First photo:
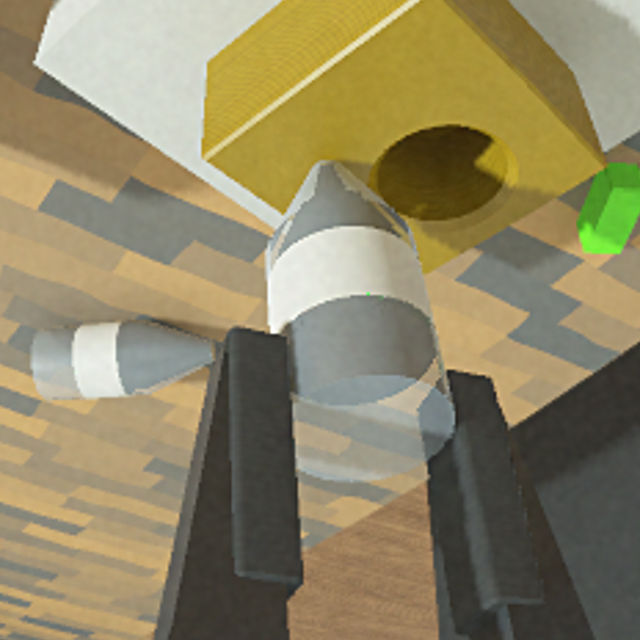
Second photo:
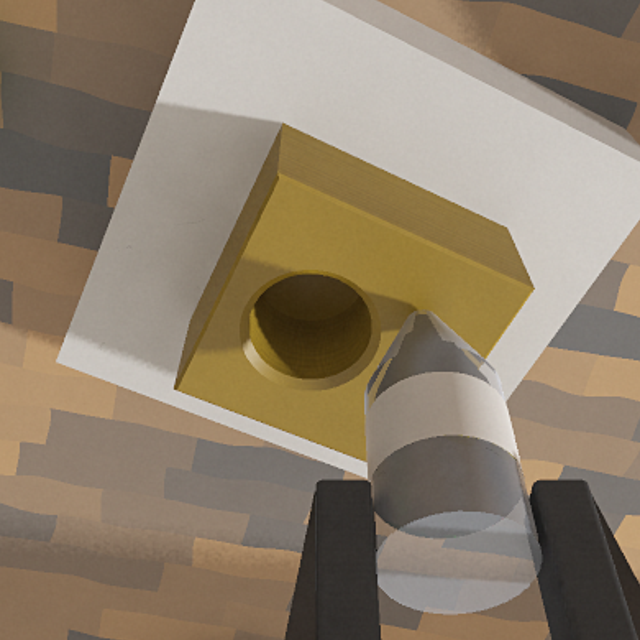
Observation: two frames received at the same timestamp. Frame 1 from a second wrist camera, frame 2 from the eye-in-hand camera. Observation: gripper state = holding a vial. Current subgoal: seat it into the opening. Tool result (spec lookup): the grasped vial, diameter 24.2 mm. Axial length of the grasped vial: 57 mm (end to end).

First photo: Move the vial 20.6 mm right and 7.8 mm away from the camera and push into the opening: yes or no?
No. Swing the vial's back end 4° left and 6° away from the camera, pivoting on its tip. Then make that move, and slide it straight in.
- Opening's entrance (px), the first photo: (443, 182)
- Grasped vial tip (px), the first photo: (327, 173)
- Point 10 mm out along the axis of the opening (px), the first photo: (450, 222)
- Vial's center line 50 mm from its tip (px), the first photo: (361, 393)
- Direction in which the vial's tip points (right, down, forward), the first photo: [-0.01, -0.63, 0.78]
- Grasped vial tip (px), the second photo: (421, 321)
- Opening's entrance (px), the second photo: (310, 333)
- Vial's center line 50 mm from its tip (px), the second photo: (451, 527)
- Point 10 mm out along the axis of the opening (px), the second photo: (310, 360)
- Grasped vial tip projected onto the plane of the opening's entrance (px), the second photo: (420, 317)
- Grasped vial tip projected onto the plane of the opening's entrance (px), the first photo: (327, 166)

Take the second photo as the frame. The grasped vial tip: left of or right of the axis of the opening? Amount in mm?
Right, 22.0 mm

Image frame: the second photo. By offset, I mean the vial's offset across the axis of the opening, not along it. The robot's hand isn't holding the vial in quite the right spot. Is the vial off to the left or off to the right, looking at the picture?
It's off to the right.
